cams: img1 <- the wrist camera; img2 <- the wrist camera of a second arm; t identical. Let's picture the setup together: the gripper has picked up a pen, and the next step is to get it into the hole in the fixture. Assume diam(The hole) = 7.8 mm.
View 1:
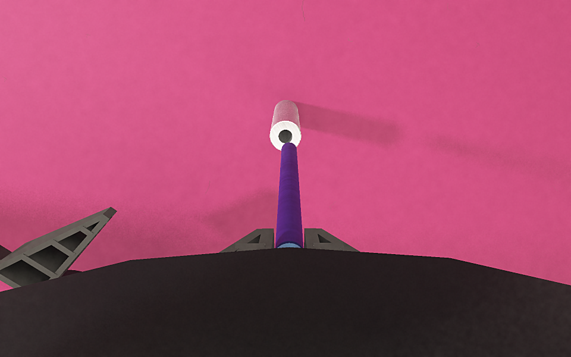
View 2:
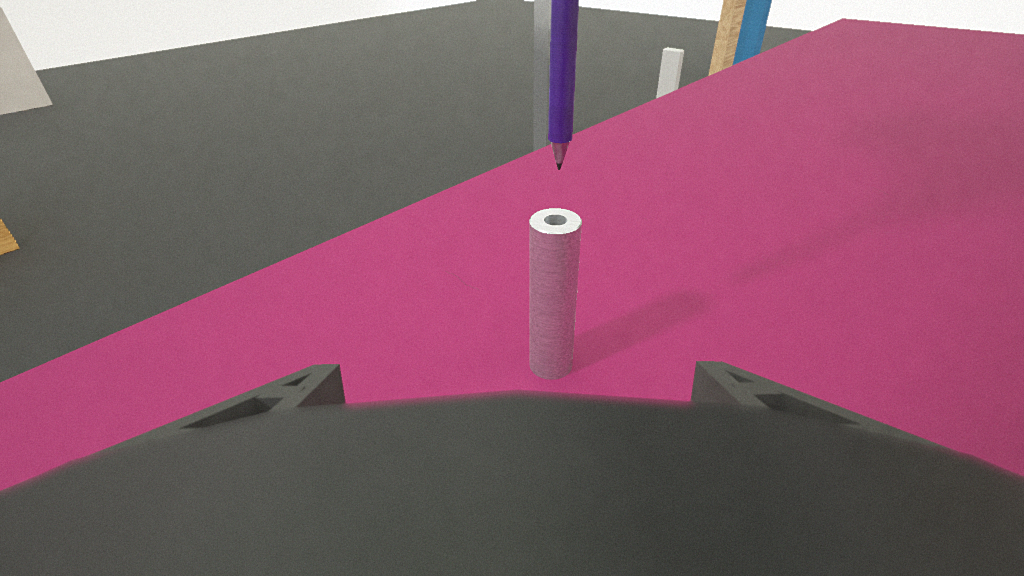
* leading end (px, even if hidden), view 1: [289, 143]
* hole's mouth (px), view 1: [285, 136]
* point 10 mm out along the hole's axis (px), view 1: [285, 141]
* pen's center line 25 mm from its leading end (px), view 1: [289, 160]
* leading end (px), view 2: [559, 169]
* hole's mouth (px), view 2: [555, 219]
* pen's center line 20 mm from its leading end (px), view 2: [561, 104]
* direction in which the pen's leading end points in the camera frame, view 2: [0.02, 0.81, 0.59]
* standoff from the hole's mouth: 17 mm
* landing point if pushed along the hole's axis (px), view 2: [557, 216]
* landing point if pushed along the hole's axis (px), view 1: [289, 134]
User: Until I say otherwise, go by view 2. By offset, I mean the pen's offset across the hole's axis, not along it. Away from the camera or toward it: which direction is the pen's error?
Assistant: Away from the camera.
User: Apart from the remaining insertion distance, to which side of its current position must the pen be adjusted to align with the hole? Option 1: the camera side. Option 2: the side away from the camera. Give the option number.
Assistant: 1
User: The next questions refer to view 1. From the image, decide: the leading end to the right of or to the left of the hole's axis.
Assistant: right
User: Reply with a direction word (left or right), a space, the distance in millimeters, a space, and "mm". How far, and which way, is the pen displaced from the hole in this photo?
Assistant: right 2 mm
